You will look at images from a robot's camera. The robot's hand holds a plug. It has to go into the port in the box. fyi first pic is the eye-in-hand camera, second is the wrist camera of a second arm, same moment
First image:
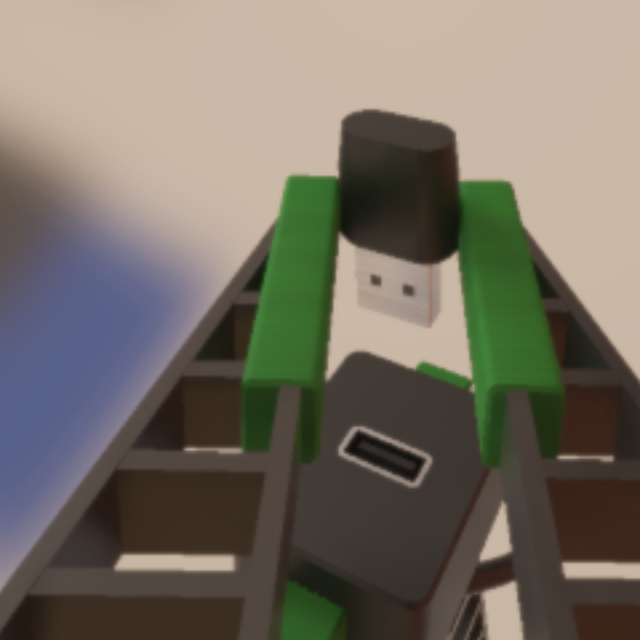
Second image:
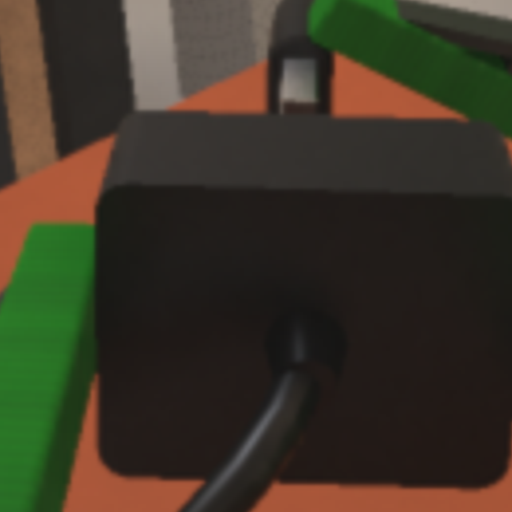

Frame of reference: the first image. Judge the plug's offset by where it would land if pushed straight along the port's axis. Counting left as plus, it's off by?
-1.3 mm

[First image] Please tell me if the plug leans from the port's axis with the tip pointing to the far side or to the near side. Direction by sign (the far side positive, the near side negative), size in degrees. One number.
1
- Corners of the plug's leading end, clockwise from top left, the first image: (370, 288), (441, 311), (430, 330), (356, 306)
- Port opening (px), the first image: (384, 455)
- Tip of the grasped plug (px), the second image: (296, 142)
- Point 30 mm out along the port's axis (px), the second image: (302, 125)
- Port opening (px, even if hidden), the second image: (304, 252)
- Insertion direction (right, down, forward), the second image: [-0.01, 0.30, -0.96]

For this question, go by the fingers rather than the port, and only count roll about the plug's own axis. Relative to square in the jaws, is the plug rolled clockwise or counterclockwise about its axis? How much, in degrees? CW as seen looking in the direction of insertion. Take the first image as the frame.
Clockwise, 26°
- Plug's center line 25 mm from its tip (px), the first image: (398, 159)
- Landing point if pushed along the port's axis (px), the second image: (297, 261)
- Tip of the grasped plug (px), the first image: (399, 308)
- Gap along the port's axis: 27.1 mm
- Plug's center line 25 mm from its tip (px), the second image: (301, 57)

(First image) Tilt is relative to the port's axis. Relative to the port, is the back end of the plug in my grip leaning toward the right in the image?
No
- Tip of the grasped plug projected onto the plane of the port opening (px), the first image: (392, 454)

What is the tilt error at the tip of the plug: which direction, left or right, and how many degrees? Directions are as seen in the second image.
Left, 2°
